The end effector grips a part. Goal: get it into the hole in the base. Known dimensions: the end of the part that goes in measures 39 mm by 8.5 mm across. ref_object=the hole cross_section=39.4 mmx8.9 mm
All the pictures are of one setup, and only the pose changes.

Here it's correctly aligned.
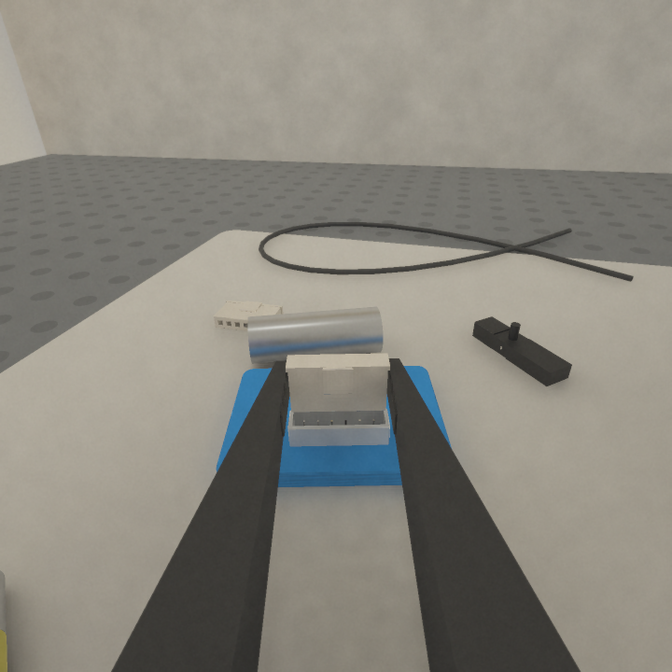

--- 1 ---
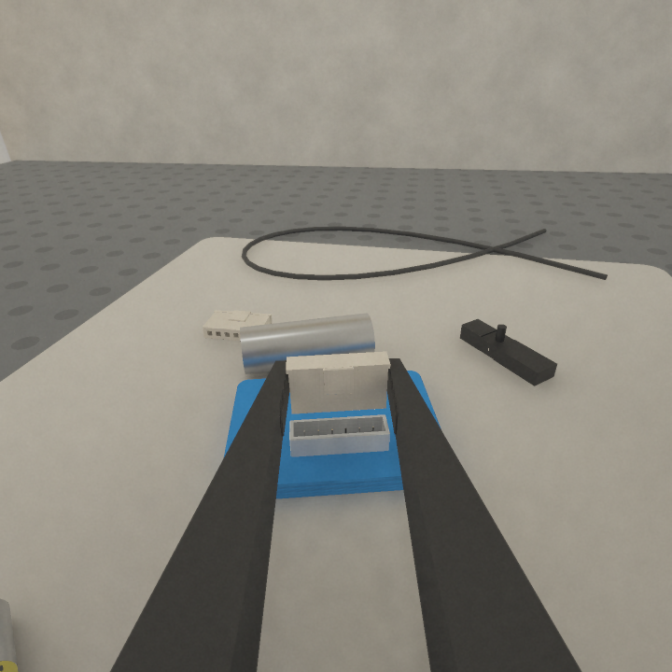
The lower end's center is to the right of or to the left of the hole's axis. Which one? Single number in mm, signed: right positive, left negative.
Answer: 0.0
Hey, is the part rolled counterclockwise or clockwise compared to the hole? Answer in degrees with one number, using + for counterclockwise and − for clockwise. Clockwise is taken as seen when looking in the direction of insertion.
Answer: 0
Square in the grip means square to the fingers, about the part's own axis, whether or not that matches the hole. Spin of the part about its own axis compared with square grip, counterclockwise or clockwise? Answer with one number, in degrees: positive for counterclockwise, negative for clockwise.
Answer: 4
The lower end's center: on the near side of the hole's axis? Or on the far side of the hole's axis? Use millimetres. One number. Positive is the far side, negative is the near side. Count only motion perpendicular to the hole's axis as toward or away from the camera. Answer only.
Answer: 0.0
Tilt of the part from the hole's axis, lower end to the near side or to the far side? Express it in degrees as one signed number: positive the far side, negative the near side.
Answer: 0

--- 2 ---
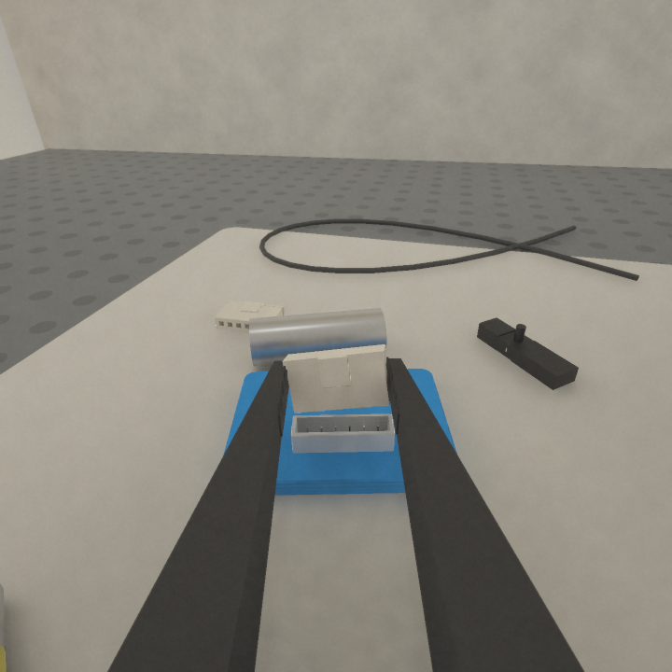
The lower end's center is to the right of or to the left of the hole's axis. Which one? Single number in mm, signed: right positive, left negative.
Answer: 0.0
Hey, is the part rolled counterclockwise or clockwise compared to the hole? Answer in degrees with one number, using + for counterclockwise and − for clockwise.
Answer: -8
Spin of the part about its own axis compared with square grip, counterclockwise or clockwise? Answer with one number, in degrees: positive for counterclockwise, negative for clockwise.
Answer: -9
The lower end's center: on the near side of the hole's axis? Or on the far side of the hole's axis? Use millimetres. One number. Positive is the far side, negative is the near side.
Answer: 0.2
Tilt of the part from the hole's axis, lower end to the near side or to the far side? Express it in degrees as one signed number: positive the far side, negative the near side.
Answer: -18

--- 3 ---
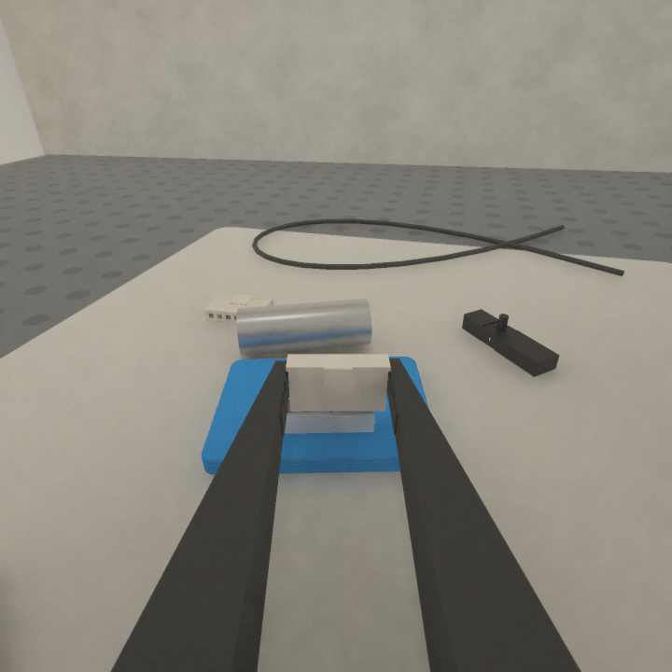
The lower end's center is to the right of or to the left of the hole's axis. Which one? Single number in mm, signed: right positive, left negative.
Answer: 5.8
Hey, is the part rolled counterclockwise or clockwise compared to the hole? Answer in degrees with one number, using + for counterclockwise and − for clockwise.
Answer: 0
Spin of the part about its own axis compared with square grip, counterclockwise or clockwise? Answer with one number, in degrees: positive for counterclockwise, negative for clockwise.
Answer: 0
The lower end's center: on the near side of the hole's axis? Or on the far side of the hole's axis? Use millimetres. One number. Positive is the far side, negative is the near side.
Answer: -3.5
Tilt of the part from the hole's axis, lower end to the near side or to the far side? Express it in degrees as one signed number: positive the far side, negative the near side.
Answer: 0

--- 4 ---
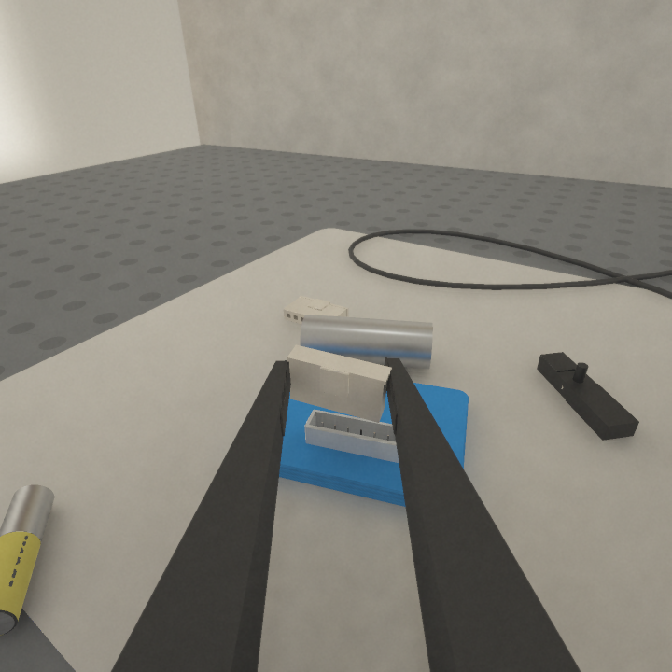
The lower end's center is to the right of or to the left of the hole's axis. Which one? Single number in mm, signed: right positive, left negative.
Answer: -7.6
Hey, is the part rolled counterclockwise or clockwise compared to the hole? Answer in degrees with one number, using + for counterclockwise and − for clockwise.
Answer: -2
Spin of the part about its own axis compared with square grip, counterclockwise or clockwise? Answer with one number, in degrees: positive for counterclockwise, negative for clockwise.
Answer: -19
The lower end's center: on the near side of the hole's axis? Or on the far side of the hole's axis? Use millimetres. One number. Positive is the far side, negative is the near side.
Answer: -0.7
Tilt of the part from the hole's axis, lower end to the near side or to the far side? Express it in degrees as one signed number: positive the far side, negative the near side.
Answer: 4

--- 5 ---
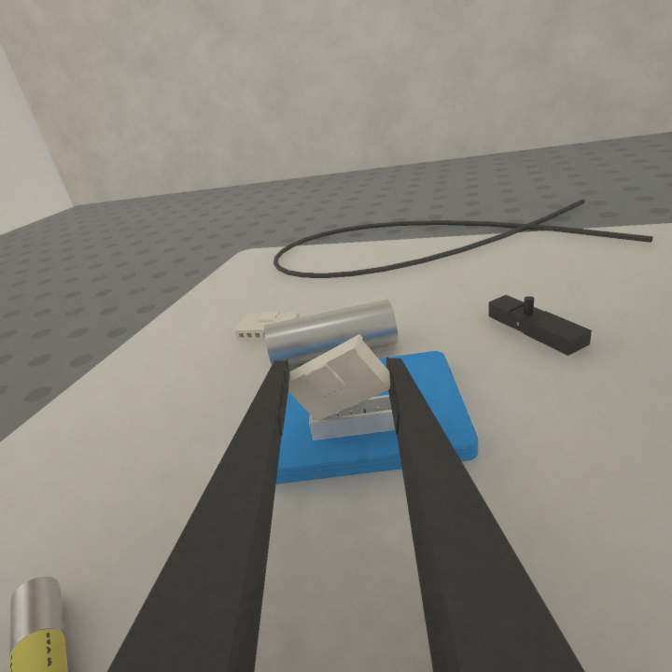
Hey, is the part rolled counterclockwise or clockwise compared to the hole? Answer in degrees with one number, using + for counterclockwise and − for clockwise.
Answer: -17
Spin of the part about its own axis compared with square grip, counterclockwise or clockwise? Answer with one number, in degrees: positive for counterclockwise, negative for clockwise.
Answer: -20
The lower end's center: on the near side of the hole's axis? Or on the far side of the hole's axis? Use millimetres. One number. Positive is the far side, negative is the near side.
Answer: -7.3
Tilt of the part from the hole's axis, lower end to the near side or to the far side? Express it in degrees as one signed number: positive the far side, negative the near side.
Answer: -9
